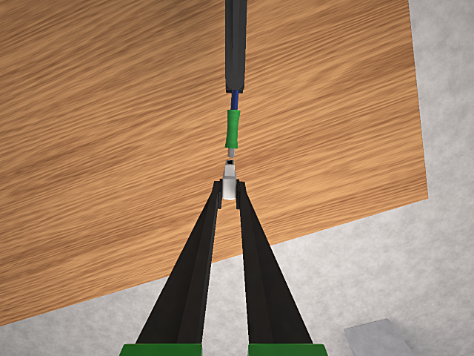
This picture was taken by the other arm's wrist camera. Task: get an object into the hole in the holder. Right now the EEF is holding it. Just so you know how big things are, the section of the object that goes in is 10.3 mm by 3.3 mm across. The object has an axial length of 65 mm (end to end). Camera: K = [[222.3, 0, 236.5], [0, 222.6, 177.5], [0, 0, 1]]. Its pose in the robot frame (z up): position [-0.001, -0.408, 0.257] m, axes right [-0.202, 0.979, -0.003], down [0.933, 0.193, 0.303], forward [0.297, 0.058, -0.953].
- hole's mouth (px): (229, 162)
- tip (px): (230, 157)
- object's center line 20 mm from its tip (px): (232, 127)
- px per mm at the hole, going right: 1.5
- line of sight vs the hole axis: 75 deg
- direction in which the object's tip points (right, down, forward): [-0.08, 0.98, 0.19]
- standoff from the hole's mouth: 1 mm
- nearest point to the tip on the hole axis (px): (229, 160)
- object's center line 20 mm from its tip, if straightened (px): (231, 127)
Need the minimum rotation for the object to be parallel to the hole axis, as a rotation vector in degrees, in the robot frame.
[-1, 7, 2]
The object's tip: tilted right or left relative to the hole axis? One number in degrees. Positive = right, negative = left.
-3
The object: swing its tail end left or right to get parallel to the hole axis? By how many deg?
3 deg left
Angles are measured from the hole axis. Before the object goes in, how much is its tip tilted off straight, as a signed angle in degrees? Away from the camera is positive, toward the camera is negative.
-7°
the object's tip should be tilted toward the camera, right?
no
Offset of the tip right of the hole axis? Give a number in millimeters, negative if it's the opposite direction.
0
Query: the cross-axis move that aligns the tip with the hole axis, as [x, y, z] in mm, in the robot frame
[0.2, 0.0, 11.0]
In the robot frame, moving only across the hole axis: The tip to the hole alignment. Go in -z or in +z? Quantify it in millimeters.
Unclear from this view: probably between 4 mm +z and 16 mm +z. A closer look or another angle would help.
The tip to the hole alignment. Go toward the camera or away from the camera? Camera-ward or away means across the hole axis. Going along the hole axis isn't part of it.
toward
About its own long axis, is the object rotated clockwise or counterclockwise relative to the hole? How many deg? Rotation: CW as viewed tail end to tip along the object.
Unclear from this view: probably between 16 deg clockwise and 16 deg counterclockwise. I'd look again from closer, or from another side.
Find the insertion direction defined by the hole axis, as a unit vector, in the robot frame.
[0.99, 0.17, -0.02]
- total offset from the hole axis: 11 mm
